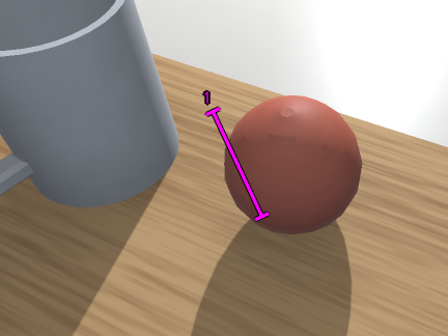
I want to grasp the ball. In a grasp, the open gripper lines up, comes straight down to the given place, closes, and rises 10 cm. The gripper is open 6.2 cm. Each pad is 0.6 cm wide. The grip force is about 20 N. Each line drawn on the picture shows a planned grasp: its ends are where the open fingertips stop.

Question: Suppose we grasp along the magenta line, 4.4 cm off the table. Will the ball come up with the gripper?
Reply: No
